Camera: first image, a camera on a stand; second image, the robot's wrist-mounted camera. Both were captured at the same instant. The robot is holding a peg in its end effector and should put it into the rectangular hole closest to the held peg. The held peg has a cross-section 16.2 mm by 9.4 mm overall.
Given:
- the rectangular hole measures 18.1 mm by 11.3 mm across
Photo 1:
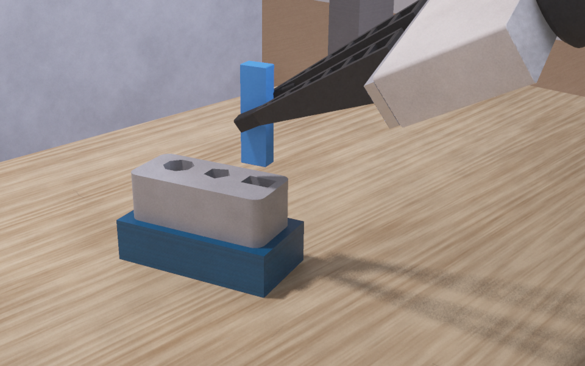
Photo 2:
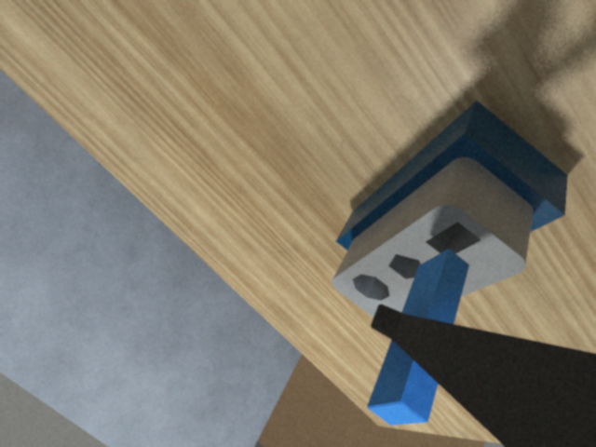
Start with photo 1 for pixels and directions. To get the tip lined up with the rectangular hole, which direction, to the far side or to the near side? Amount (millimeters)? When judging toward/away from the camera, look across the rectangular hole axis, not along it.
near side, 0.4 mm
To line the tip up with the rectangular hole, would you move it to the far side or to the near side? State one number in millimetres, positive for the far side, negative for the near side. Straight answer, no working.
-0.4
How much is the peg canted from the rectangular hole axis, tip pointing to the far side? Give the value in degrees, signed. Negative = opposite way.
0
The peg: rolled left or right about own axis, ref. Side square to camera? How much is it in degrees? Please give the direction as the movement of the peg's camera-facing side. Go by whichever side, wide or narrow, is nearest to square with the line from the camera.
left, 29°
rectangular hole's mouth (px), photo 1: (258, 181)
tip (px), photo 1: (257, 162)
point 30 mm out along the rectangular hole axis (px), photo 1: (258, 132)
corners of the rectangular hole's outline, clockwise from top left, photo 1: (240, 182), (249, 175), (276, 181), (267, 187)
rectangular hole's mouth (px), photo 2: (452, 241)
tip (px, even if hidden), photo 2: (443, 264)
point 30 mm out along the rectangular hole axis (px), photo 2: (432, 302)
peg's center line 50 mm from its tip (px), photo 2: (403, 388)
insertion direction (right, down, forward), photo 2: [0.44, -0.66, 0.61]
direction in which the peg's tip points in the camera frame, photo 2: [0.44, -0.66, 0.61]
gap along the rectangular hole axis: 11.6 mm
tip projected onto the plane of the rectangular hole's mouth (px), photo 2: (450, 242)
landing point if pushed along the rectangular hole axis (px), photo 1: (257, 181)
